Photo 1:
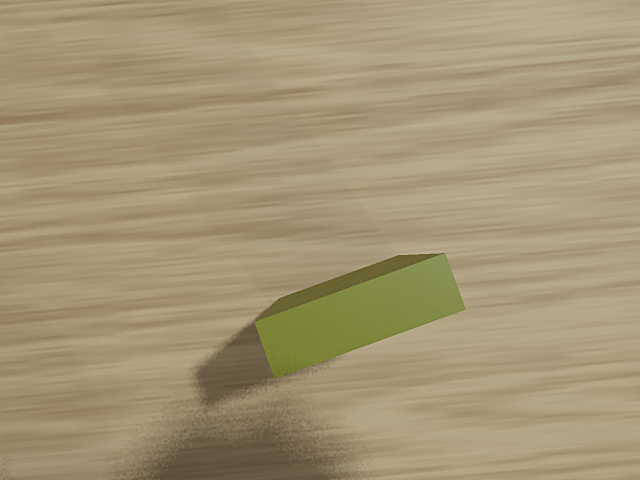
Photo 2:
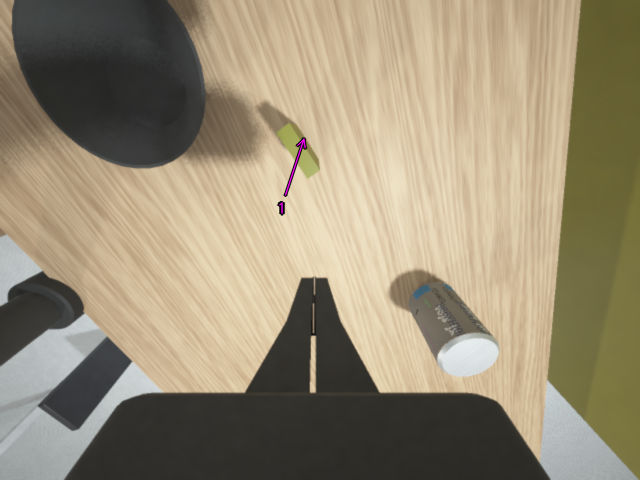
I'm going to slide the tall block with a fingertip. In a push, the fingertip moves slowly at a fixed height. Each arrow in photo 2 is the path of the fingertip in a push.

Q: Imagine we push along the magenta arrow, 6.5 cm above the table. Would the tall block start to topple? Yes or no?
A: Yes
